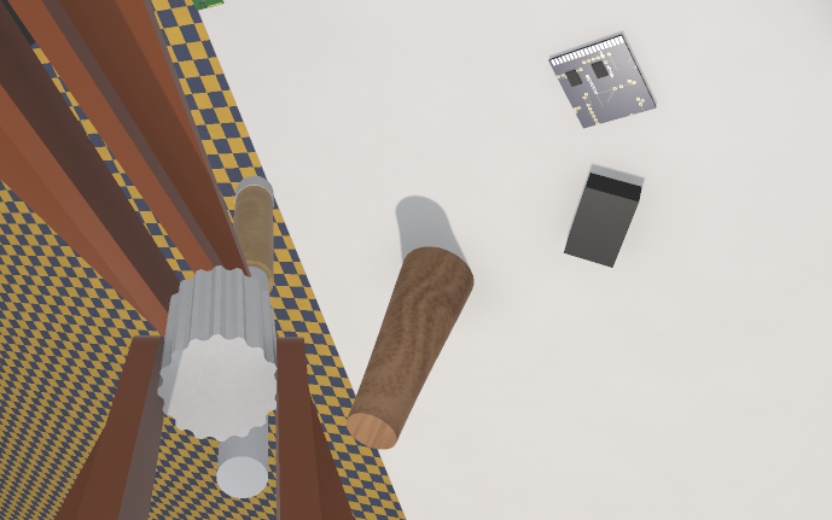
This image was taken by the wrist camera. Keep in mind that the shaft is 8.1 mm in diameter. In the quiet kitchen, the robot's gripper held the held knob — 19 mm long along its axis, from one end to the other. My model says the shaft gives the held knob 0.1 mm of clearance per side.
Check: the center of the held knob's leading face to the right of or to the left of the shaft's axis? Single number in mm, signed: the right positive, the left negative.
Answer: -4.7

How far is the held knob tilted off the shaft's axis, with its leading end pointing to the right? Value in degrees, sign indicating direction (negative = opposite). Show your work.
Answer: Leading end at (220, 313)
10 mm back along its center line: (220, 350)
If it were straight, that would be at (216, 352)
The difference has a component of 3.3 px to the right
At about 7.99 px/mm, that's 3.3 / 7.99 = 0.4 mm
Its tail end leans asin(0.4 / 10) = 2° that way, so its leading end points to the left
=> -2

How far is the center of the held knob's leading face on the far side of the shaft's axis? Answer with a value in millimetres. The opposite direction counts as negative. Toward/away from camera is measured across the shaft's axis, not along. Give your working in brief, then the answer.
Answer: Leading end at (220, 313), shaft at (242, 477)
Gap along the axis ≈ 6.7 mm
Pushed straight on, it lands at (223, 290)
Its miss has a component of 185.3 px nearer to the camera
Scale that way ≈ 5.66 px/mm
Offset = 185.3 / 5.66 = 32.7 mm
=> -32.7

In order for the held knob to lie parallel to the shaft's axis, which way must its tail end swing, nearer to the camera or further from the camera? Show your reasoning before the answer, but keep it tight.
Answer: If it were straight, the held knob would be seen about 29° from end-on
It's seen about 28° from end-on
Its tail end leans 29 - 28 = 1° nearer to the camera, so its leading end points further from the camera
=> further
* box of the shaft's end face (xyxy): [216, 456, 267, 498]
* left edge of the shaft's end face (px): (216, 476)
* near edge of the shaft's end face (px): (243, 456)
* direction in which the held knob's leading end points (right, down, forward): [-0.04, -0.33, 0.94]
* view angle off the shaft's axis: 39°
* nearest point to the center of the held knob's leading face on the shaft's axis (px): (240, 507)
